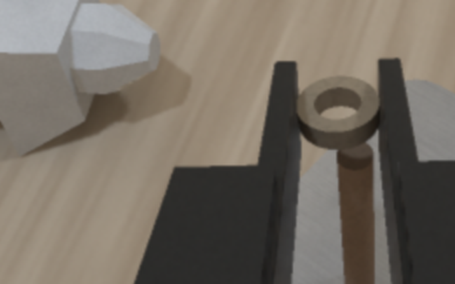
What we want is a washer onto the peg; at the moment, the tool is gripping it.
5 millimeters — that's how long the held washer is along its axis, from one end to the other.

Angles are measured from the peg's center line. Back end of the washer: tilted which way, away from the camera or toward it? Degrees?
Away from the camera, 9°
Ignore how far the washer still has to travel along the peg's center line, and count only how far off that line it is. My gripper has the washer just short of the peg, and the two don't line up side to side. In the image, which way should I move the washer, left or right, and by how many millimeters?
Right, 2.7 mm
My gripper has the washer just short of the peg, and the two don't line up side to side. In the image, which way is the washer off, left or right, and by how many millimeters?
Left, 2.7 mm
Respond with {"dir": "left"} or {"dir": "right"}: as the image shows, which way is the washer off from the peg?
{"dir": "left"}
